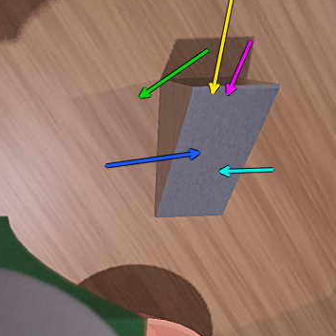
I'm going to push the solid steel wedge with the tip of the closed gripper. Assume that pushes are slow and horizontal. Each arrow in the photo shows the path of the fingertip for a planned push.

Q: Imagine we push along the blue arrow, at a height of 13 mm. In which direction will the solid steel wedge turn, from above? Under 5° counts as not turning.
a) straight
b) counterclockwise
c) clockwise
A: b
